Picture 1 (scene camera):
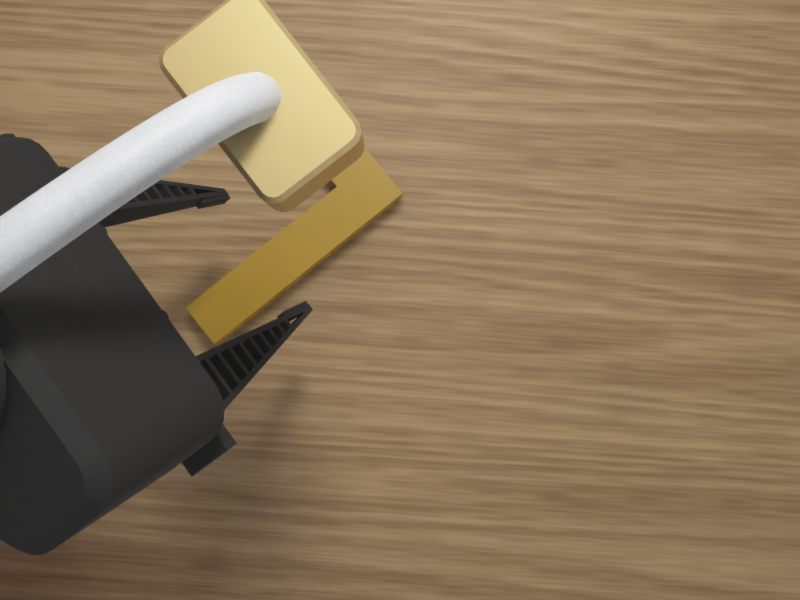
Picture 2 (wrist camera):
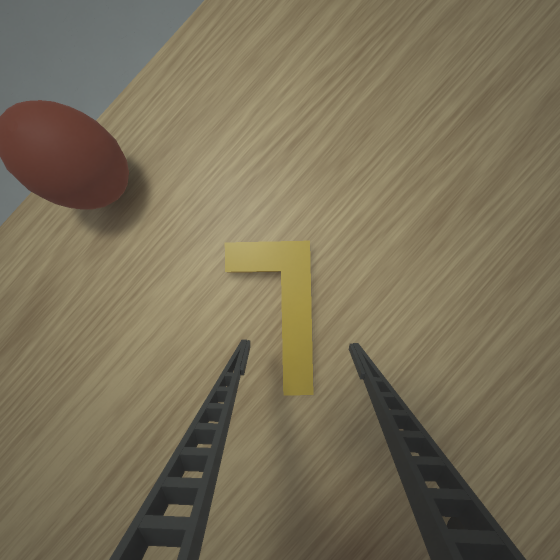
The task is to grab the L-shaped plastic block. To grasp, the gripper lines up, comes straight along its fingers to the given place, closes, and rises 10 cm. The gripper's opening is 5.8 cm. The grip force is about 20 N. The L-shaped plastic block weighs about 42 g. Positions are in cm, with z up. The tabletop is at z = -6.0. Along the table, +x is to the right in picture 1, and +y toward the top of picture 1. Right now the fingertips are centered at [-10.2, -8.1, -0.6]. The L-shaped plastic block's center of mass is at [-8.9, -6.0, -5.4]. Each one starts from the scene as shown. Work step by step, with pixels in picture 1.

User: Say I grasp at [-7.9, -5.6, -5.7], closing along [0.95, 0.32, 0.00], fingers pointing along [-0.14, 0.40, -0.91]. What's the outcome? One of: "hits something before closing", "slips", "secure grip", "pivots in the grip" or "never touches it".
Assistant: Open fingertips: [271, 232] and [377, 196]
Their height above the table: 0.3 cm
Way in: a finger hits the L-shaped plastic block at [264, 245].
Answer: hits something before closing

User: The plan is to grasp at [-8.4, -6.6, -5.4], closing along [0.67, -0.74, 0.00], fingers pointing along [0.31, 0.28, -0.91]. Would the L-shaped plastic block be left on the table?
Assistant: Open fingertips: [277, 191] and [352, 275]
Their height above the table: 0.6 cm
Way in: clear.
The fingers overlap it by 0.7 cm from their tips.
Width at the pads: 2.3 cm
Once gripped, the pads press on it head-on.
Weight: about 42 g
Center of mass: [304, 221]
The pads can hold that.
Answer: No.
